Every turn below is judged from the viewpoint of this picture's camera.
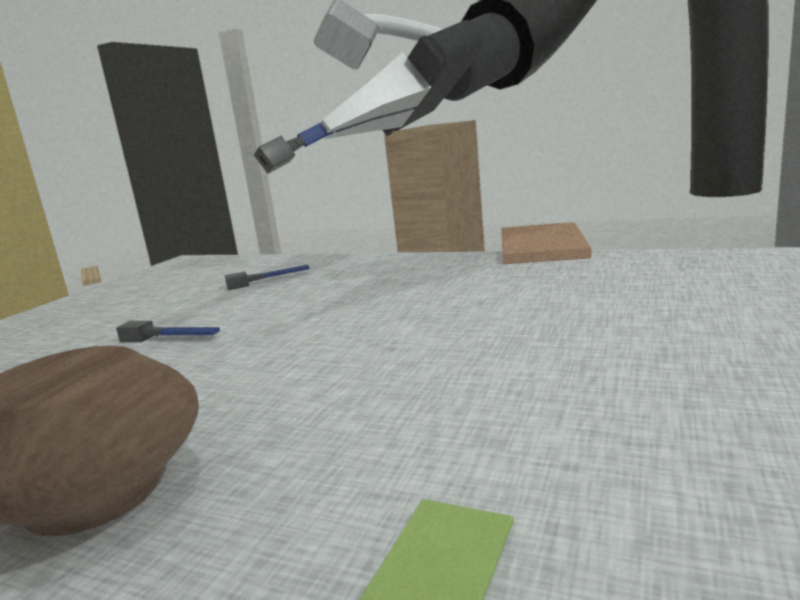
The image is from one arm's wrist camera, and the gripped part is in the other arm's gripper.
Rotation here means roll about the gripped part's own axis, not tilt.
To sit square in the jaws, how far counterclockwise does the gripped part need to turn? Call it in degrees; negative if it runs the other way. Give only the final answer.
7
